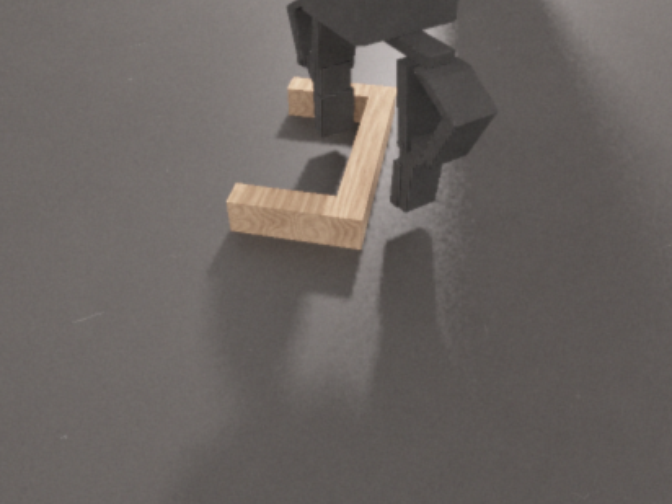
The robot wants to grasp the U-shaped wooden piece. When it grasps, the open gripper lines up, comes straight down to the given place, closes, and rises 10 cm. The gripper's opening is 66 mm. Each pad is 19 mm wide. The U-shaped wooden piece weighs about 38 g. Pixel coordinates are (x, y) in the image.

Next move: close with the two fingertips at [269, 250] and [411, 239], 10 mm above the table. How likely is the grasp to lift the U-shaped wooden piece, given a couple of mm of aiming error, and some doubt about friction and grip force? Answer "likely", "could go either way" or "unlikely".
unlikely
